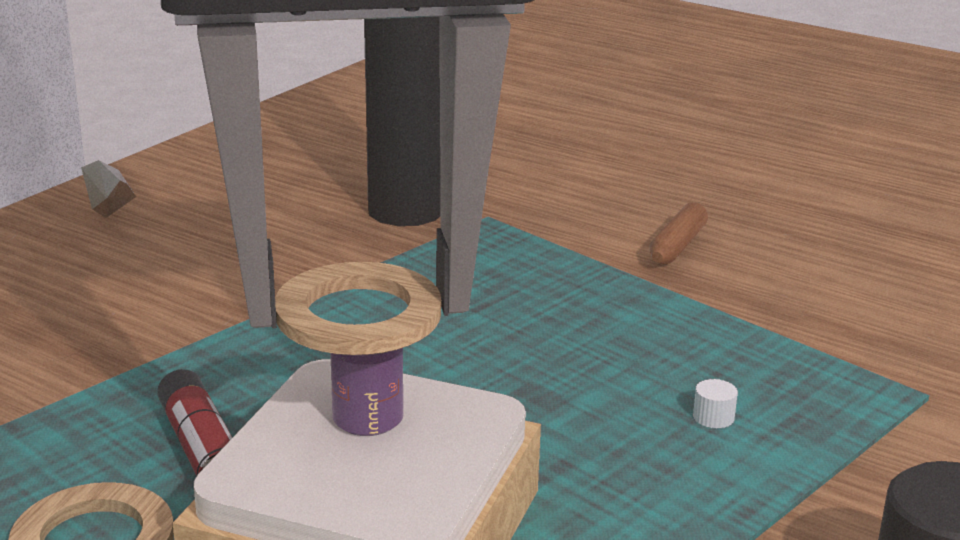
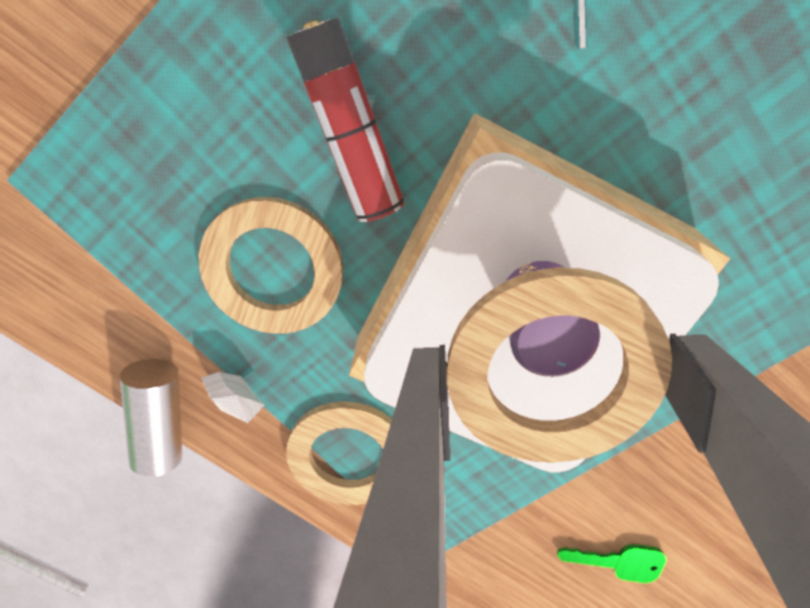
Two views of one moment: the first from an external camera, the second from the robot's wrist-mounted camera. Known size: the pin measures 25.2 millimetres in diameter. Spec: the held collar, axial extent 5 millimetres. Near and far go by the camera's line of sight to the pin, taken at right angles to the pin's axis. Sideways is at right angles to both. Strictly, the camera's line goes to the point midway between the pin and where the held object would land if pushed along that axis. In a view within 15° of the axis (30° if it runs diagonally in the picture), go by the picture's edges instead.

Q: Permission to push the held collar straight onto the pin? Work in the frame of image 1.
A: Yes. It's lined up and straight, so push it straight on.
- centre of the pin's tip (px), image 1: (366, 341)
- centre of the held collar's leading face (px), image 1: (358, 313)
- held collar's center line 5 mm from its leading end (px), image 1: (358, 300)
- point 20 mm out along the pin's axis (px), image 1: (365, 289)
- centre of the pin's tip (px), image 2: (556, 343)
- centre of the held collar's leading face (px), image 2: (553, 365)
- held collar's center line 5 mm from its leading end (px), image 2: (557, 376)
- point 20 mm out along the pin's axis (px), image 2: (570, 383)
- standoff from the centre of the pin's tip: 11 mm
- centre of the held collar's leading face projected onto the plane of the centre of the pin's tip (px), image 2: (546, 344)
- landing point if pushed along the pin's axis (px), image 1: (359, 341)
